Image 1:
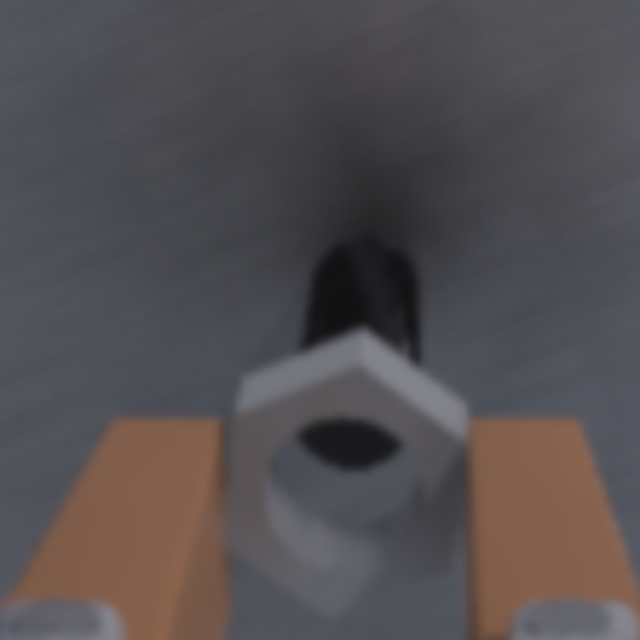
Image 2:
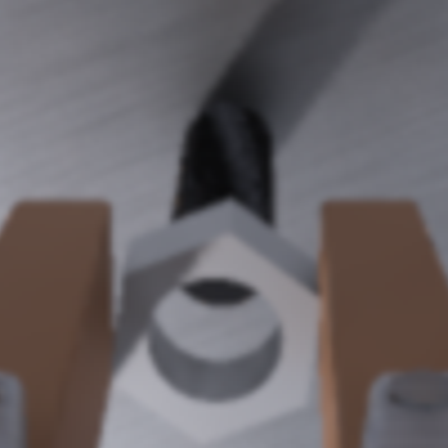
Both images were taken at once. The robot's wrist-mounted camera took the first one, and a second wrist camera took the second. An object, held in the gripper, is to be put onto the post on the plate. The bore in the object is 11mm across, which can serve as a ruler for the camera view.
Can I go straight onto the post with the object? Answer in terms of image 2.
Yes. It's lined up and straight, so slide it straight on.
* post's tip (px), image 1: (353, 411)
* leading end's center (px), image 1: (348, 452)
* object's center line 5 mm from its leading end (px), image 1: (345, 476)
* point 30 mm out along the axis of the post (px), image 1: (336, 560)
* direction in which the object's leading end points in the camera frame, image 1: [0.00, -0.37, 0.93]
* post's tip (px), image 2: (220, 258)
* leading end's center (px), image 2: (218, 300)
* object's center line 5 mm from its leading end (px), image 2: (216, 323)
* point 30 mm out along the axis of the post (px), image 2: (210, 403)
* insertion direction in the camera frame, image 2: [0.00, -0.34, 0.94]
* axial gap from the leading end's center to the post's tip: 9.6 mm
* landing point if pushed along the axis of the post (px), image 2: (220, 260)
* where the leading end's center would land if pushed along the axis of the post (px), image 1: (353, 409)
